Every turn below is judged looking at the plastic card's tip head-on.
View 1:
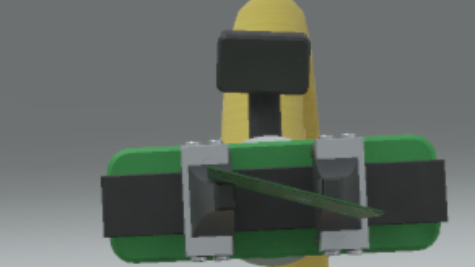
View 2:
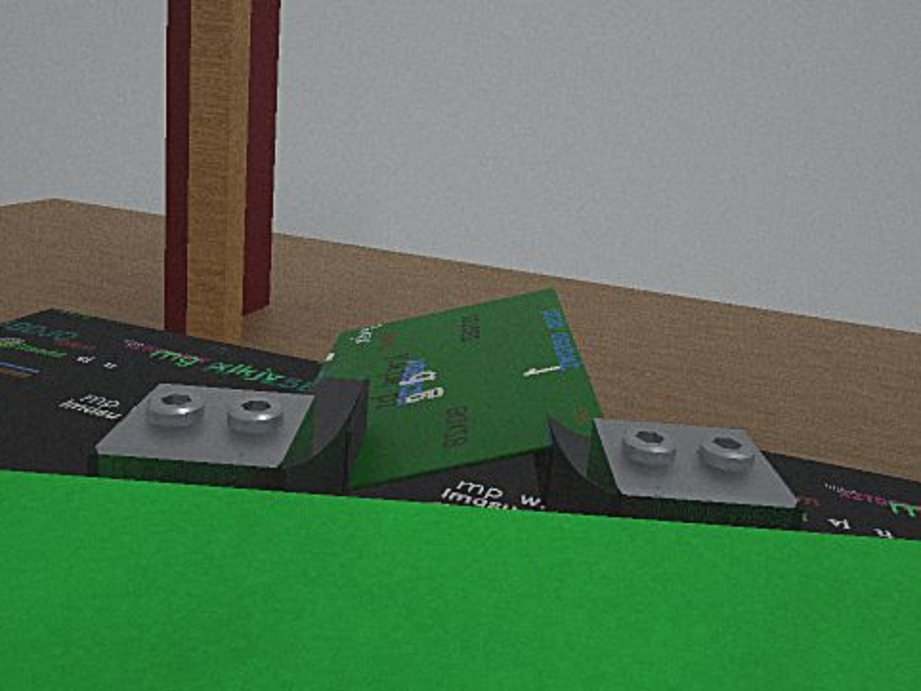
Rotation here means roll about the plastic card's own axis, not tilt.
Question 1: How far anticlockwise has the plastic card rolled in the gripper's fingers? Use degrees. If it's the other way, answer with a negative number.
-17

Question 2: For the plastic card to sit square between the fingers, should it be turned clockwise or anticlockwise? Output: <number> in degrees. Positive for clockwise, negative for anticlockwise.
-17
